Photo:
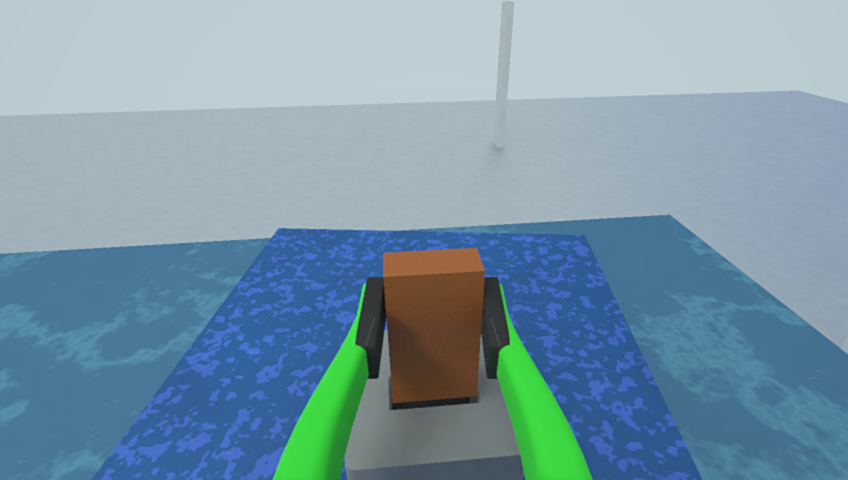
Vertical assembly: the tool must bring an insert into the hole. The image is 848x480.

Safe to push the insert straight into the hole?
Yes. It's lined up and straight, so slide it straight in.
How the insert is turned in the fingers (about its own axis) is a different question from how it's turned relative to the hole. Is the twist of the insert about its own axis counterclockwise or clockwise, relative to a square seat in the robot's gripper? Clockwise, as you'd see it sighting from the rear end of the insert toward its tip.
Counterclockwise
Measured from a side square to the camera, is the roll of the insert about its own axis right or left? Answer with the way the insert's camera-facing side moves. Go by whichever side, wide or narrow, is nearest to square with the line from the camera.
Right
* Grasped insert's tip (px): (433, 384)
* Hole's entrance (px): (433, 388)
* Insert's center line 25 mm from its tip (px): (432, 338)
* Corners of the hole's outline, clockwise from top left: (390, 377), (471, 371), (478, 401), (391, 408)
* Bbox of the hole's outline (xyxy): [390, 371, 478, 408]
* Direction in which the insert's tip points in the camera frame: [0.00, 0.86, 0.50]
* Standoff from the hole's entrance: 2 mm
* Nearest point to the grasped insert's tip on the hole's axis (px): (433, 384)
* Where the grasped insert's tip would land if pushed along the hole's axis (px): (433, 388)
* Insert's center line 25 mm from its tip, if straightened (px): (432, 339)
